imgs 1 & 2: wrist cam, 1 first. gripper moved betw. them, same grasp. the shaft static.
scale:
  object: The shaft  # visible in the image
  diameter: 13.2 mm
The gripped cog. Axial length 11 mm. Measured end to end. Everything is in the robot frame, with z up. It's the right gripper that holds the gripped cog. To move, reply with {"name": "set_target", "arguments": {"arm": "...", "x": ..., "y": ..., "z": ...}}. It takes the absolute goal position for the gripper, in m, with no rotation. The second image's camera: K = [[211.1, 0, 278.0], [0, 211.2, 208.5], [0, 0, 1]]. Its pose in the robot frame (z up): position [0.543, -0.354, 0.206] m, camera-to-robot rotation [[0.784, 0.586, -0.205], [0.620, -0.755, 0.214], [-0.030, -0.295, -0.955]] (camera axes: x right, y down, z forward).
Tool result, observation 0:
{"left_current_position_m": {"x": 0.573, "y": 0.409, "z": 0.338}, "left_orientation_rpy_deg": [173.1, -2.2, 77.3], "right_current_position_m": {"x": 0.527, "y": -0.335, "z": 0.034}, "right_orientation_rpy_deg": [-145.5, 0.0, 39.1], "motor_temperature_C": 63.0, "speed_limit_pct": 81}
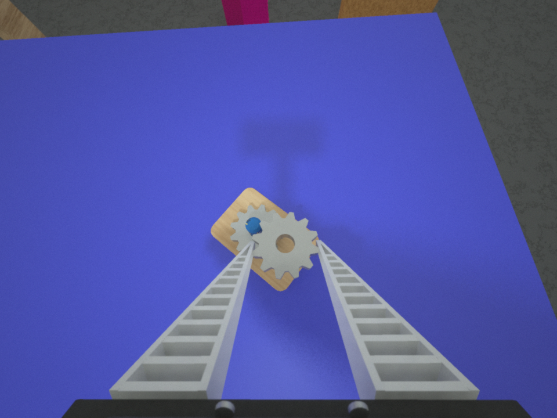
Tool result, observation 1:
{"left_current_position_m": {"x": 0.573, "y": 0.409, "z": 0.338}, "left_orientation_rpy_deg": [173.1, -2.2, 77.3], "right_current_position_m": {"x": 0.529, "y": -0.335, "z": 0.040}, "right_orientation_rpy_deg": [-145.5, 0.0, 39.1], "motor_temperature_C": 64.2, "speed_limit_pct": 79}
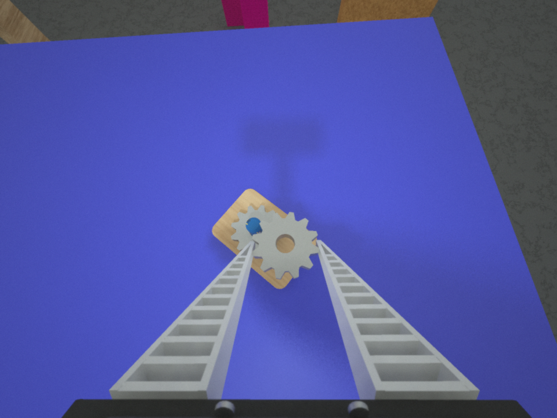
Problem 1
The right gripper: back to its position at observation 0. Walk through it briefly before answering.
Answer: Now at {"x": 0.529, "y": -0.335, "z": 0.040}
Move by {"x": -0.002, "y": 0.000, "z": -0.006}
x: 0.529 - 0.002 = 0.527
y: -0.335 + 0.000 = -0.335
z: 0.040 - 0.006 = 0.034
Answer: {"name": "set_target", "arguments": {"arm": "right", "x": 0.527, "y": -0.335, "z": 0.034}}
